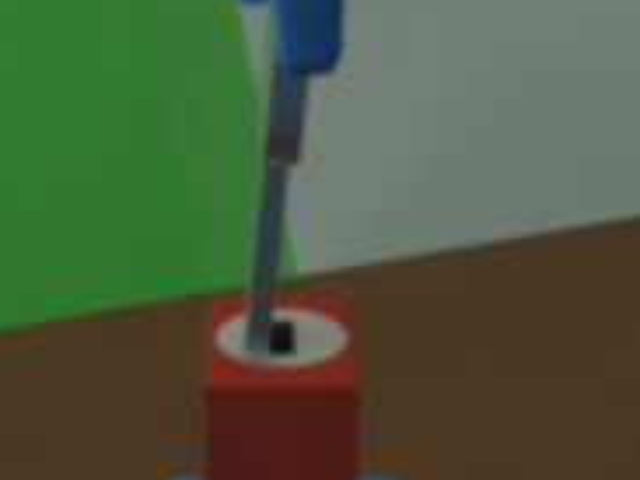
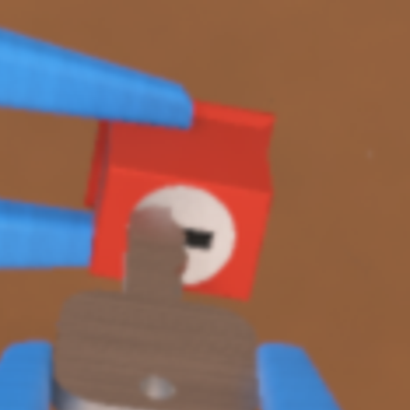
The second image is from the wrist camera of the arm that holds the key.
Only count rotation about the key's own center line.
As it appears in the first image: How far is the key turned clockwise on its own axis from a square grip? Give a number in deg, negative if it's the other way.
8.4
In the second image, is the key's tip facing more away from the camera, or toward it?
Away
